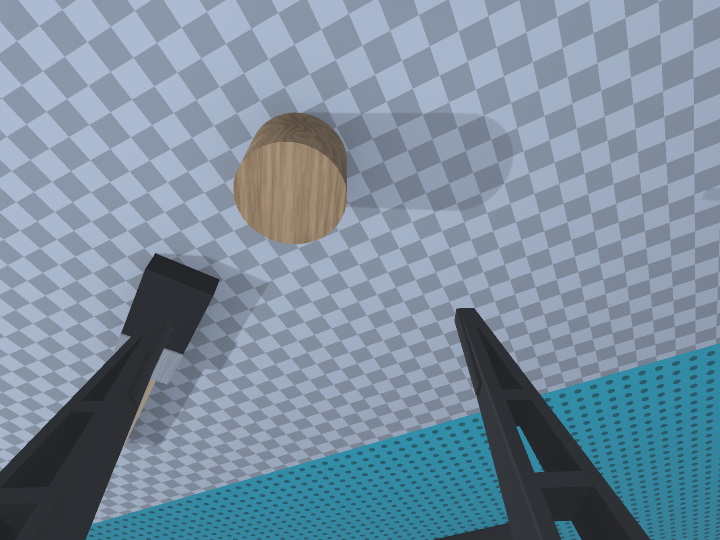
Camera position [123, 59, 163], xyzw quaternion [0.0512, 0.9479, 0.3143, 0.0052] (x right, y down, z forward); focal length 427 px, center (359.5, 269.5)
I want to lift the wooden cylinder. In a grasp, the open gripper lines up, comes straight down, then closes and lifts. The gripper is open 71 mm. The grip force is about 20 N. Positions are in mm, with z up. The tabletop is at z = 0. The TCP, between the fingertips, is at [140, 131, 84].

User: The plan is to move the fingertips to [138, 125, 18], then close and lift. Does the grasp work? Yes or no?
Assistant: Yes
